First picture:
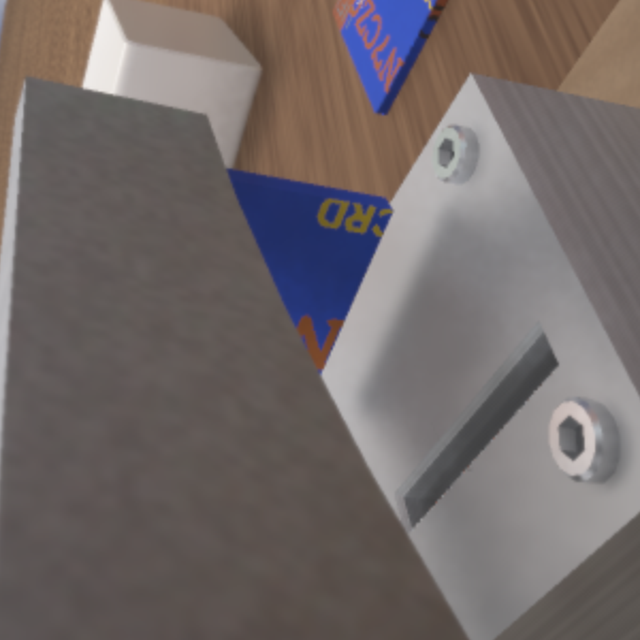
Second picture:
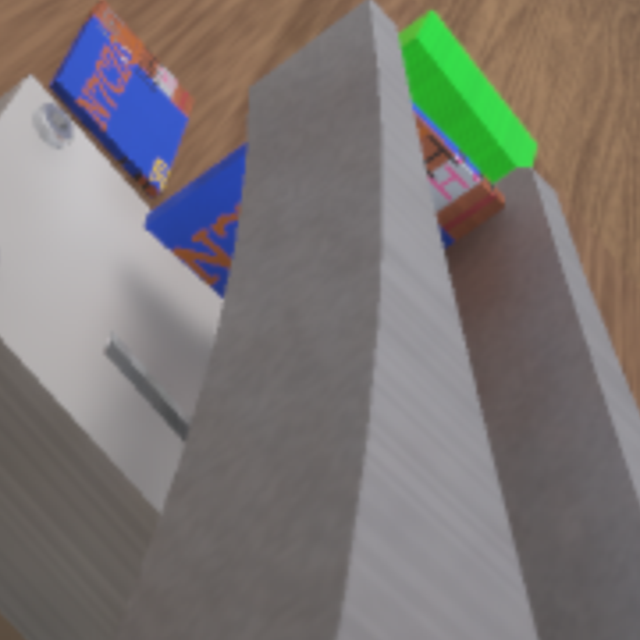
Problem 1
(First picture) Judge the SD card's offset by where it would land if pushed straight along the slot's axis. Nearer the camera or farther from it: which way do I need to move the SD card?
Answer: Nearer the camera.

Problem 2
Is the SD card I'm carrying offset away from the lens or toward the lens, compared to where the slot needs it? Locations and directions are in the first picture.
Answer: It's offset away from the lens.

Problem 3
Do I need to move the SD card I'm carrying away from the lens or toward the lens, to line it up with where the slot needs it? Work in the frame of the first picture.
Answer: I need to move it toward the lens.

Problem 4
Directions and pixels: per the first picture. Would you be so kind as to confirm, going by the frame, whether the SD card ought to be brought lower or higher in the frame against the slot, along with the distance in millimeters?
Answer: Lower, 10 mm

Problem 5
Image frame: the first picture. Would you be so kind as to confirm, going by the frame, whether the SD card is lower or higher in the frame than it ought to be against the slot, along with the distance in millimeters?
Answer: Higher, 10 mm

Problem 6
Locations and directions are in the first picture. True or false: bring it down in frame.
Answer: True

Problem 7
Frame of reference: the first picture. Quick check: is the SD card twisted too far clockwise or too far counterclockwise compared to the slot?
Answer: counterclockwise

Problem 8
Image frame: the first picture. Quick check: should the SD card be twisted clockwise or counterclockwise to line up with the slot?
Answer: clockwise

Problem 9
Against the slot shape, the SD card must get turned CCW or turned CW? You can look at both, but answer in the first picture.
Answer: CW
